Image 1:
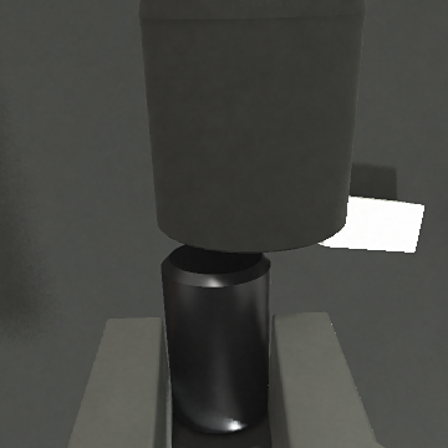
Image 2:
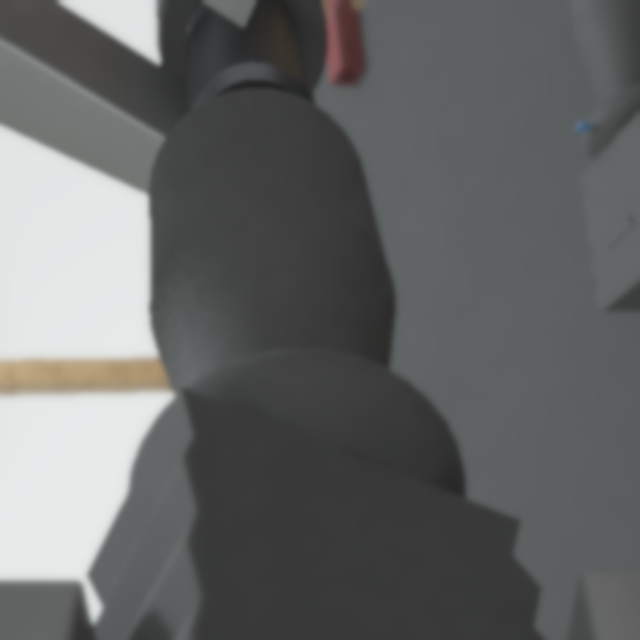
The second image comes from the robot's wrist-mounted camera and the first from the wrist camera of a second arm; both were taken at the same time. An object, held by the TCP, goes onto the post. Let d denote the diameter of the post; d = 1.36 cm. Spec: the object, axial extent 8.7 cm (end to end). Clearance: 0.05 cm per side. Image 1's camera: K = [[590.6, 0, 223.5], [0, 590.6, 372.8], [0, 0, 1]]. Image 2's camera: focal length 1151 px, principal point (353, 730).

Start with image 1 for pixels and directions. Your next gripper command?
Shift the object 4.4 mm to the left and 2.4 mm nearer to the camera. Then guide it straight on.
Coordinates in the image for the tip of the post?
(215, 255)
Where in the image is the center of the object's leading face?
(251, 219)
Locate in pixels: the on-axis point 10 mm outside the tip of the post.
(212, 172)
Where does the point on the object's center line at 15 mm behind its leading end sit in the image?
(251, 84)
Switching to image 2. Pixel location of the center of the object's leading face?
(259, 202)
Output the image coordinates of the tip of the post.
(256, 137)
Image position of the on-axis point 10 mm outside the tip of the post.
(262, 184)
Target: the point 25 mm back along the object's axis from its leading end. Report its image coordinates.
(276, 337)
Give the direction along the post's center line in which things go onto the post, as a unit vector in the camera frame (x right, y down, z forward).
[-0.12, -0.78, 0.62]
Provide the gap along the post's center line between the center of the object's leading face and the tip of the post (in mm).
3.7
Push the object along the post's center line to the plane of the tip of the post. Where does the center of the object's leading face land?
(256, 185)
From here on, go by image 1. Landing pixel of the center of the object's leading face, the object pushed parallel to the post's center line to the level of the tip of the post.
(251, 248)
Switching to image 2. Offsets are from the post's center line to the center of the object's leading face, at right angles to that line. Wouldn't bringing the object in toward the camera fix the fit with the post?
Yes
